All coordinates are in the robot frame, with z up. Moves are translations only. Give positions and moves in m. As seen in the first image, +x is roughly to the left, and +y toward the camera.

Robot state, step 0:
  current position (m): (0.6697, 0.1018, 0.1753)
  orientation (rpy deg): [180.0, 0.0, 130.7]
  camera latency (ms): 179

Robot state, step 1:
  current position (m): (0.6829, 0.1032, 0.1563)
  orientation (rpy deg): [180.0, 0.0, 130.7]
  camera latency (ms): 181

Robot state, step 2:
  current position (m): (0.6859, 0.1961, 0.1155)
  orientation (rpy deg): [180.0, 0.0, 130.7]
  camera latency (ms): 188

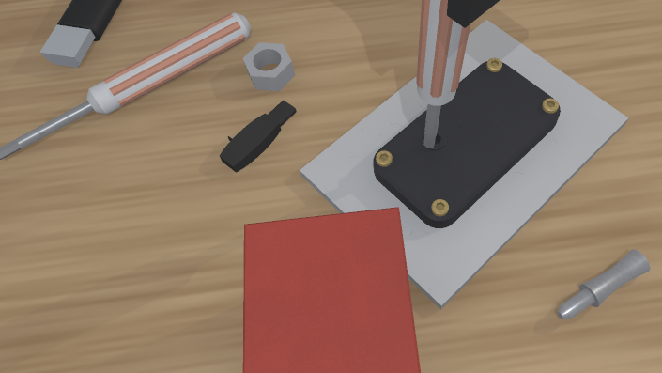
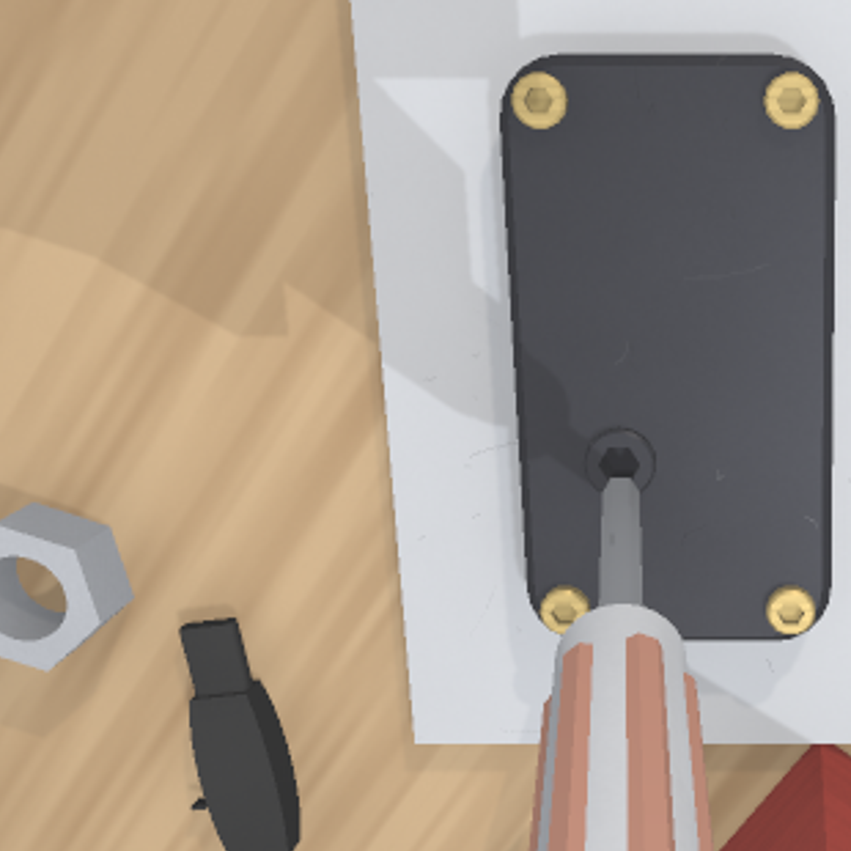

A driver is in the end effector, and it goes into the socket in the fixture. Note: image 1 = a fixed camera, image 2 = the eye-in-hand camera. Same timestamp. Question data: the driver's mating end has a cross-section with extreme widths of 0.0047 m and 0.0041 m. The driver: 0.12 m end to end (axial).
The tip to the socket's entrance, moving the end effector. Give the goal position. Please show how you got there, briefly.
Now at (0.6859, 0.1961, 0.1155)
Move by (-0.0025, -0.0023, -0.0004)
x: 0.6859 - 0.0025 = 0.6834
y: 0.1961 - 0.0023 = 0.1938
z: 0.1155 - 0.0004 = 0.1151
Answer: (0.6834, 0.1938, 0.1151)
